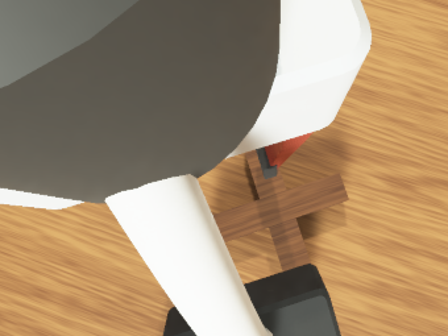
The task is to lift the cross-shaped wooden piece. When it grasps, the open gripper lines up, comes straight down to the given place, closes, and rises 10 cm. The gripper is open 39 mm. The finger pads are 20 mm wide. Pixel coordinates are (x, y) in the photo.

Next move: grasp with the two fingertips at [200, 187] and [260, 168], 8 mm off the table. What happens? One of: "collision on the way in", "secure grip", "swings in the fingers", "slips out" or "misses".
collision on the way in
